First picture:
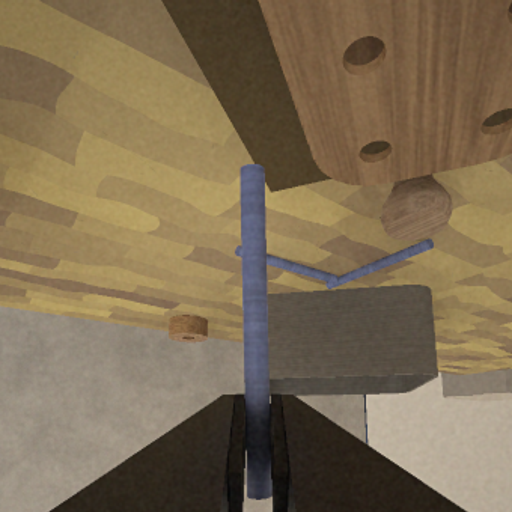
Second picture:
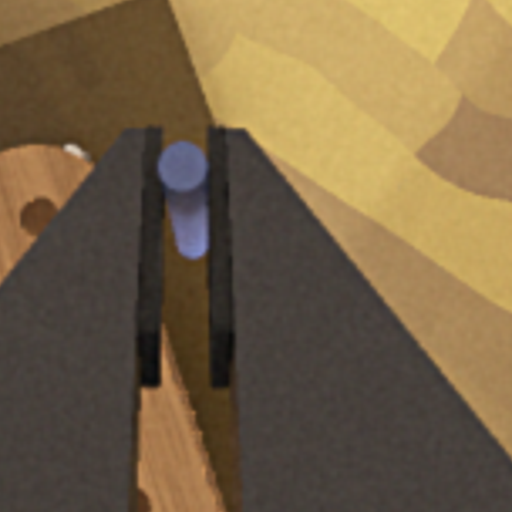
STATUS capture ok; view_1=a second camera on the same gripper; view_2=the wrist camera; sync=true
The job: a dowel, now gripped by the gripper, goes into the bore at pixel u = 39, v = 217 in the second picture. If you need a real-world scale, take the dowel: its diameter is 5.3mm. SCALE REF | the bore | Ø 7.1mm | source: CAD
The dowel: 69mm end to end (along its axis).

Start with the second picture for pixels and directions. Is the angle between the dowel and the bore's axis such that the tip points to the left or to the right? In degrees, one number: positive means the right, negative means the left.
1
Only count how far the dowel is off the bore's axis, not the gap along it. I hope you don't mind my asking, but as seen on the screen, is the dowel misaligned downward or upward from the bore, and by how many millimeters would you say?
Downward, 4 mm
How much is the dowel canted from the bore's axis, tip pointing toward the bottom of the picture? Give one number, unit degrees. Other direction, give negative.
9
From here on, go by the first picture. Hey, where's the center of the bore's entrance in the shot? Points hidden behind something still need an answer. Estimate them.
(375, 152)
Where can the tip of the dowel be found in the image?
(252, 170)
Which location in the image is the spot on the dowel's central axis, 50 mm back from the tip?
(257, 404)
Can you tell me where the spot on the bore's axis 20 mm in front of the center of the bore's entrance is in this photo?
(380, 233)
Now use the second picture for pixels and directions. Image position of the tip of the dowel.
(192, 242)
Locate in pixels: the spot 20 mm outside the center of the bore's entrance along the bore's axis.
(21, 219)
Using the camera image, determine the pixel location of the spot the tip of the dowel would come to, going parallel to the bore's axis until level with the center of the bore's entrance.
(192, 240)
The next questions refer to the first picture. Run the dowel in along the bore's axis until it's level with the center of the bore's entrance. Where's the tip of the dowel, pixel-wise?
(252, 139)
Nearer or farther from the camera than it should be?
nearer
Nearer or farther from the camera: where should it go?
farther
